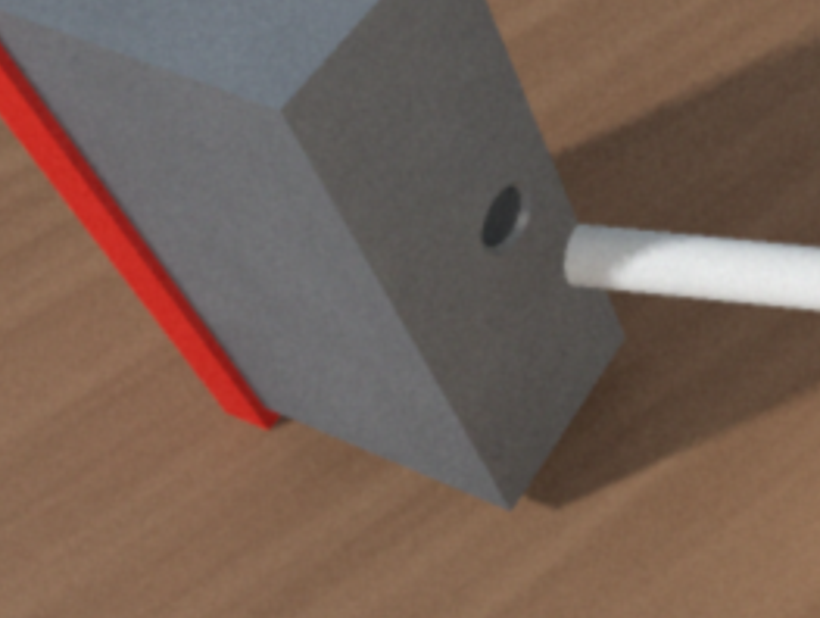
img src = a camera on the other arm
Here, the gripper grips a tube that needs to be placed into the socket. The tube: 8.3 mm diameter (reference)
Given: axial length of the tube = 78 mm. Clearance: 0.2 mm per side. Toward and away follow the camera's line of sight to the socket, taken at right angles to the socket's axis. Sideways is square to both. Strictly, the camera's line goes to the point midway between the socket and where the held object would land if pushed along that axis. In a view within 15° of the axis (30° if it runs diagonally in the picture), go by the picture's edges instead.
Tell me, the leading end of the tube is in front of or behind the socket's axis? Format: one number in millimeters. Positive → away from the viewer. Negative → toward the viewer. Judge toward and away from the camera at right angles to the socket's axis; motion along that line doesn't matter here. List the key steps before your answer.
Tip at x=577, y=254, socket at x=507, y=218
Gap along the axis ≈ 9.2 mm
Pushed straight in, it lands at x=522, y=234
Its miss has a component of 20.7 px away from the viewer
Scale that way ≈ 3.71 px/mm
Offset = 20.7 / 3.71 = 5.6 mm
Answer: 5.6

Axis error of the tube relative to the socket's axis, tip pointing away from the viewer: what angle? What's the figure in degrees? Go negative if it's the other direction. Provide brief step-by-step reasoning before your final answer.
If it were straight, the tube would be seen about 62° from end-on
It's seen about 68° from end-on
Its rear end leans 68 - 62 = 6° away from the viewer, so its tip points toward the viewer
Answer: -6

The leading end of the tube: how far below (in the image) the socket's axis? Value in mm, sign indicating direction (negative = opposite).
1.3

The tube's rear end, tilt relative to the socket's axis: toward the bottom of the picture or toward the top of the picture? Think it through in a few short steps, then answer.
Tip at x=577, y=254
30 mm back along its center line: x=785, y=275
If it were straight, that would be at x=765, y=323
The difference has a component of 52.5 px toward the top of the picture
At about 7.67 px/mm, that's 52.5 / 7.67 = 6.8 mm
Its rear end leans asin(6.8 / 30) = 13° that way, so its tip points toward the bottom of the picture
Answer: up
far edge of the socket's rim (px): x=522, y=224
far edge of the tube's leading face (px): x=588, y=259
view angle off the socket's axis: 59°
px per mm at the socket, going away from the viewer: 3.8
